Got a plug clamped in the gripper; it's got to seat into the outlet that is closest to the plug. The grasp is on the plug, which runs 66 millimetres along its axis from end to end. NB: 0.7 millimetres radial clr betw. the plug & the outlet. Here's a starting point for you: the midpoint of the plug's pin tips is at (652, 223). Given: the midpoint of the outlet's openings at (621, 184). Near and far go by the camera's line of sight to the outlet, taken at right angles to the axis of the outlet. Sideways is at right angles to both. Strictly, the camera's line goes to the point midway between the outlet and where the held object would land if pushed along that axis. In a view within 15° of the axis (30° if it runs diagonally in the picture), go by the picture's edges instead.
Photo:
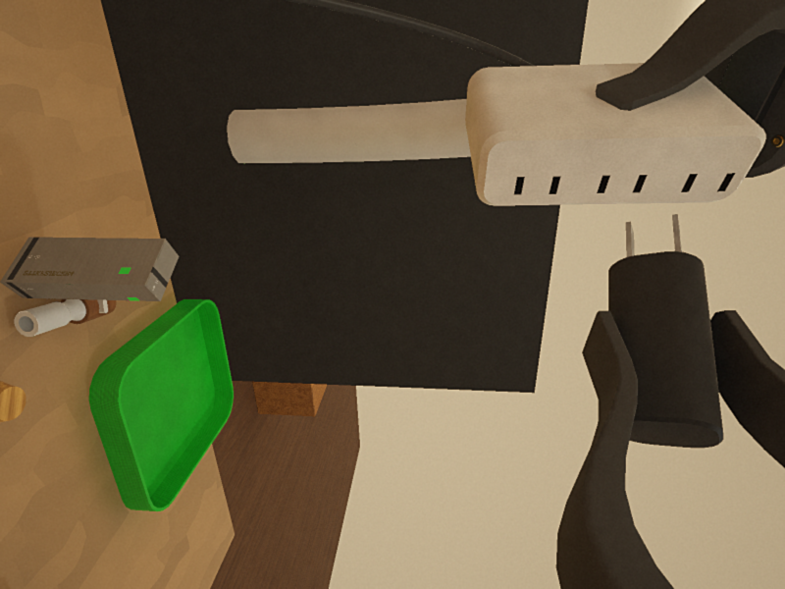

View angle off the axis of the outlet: 40°
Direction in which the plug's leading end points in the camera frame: [0.21, -0.87, 0.45]
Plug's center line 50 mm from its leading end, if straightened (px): (727, 352)
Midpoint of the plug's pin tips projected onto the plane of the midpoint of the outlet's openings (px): (626, 178)
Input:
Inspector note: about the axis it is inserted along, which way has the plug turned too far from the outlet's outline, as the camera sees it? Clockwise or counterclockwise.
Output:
counterclockwise
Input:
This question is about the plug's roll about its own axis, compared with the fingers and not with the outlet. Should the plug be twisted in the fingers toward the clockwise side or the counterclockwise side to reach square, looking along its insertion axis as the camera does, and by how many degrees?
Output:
the clockwise side, 30 degrees
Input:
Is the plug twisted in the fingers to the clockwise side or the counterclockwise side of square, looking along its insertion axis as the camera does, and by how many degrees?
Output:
the counterclockwise side, 30 degrees
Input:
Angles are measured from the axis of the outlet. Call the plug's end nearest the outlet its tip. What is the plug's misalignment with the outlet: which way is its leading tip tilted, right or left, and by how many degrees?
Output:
Right, 18 degrees
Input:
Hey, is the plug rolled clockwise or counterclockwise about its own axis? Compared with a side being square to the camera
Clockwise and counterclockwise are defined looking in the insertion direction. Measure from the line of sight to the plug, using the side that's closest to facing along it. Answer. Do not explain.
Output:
Counterclockwise
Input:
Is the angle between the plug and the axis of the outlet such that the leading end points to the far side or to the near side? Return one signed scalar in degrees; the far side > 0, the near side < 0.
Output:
-5
